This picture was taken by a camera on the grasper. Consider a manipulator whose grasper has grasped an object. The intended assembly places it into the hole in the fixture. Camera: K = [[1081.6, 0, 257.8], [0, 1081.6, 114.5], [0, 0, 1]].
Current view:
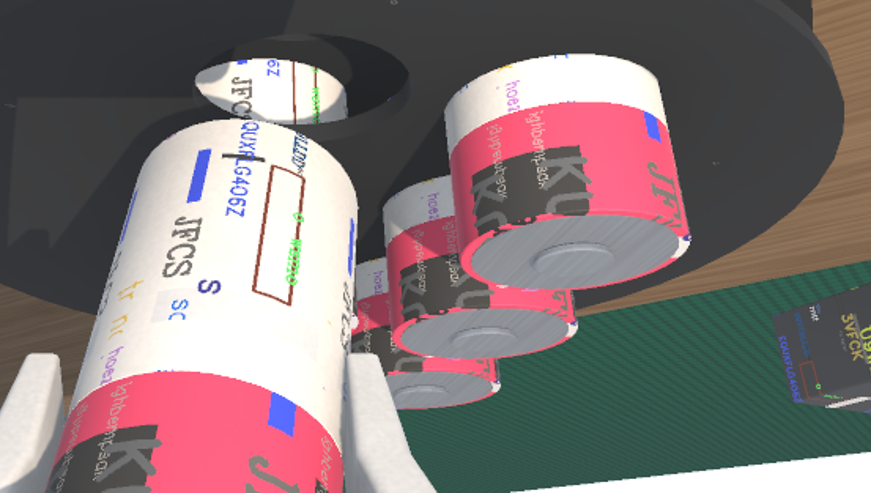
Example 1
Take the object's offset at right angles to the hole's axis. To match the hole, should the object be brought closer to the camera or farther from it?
Closer
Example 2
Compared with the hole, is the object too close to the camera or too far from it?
Too far
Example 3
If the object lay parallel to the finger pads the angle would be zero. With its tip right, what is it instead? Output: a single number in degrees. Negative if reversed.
+6.2
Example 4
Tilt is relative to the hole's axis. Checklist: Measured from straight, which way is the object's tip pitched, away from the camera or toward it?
The tip is pitched 23.6° away from the camera.
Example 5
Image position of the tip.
(246, 204)
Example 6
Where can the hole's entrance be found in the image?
(301, 93)
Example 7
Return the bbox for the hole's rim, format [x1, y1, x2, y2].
[192, 33, 411, 142]
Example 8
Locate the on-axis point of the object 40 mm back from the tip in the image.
(207, 432)
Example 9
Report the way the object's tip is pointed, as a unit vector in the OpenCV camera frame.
[0.11, -0.61, 0.78]
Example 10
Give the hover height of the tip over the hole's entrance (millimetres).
17 mm
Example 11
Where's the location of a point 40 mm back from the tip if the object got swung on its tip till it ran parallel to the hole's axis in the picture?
(247, 486)
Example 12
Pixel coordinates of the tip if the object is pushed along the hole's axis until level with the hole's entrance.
(246, 102)
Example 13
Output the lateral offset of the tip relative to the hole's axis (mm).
9 mm
